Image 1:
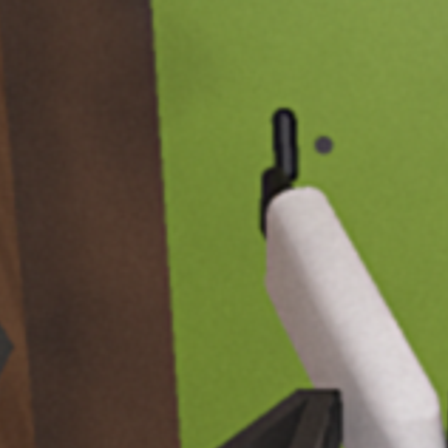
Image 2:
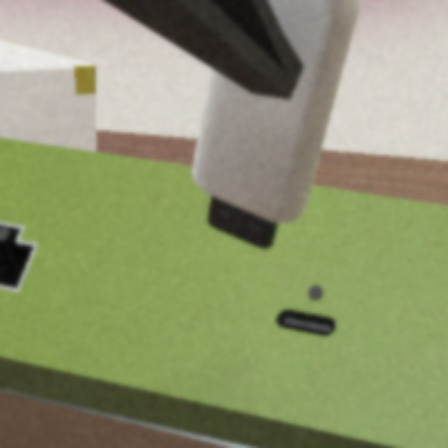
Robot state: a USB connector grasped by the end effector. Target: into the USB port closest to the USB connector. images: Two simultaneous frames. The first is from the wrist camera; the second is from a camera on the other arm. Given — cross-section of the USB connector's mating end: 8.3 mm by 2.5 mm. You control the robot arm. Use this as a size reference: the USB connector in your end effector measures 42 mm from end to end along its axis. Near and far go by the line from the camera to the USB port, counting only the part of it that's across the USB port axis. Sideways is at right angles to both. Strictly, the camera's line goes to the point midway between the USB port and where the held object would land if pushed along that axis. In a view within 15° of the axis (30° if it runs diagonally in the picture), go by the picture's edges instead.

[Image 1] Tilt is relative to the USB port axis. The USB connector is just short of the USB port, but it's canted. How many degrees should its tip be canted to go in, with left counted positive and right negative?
-23°
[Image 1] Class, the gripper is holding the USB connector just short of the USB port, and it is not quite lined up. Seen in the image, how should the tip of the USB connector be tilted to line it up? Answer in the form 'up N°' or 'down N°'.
down 22°
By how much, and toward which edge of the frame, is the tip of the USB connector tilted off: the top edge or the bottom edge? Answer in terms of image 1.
22° toward the top edge
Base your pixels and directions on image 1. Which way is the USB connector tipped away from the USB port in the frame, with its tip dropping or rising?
rising
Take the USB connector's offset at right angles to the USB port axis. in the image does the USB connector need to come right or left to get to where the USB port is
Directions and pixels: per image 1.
left
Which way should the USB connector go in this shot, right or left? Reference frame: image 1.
It should go left.
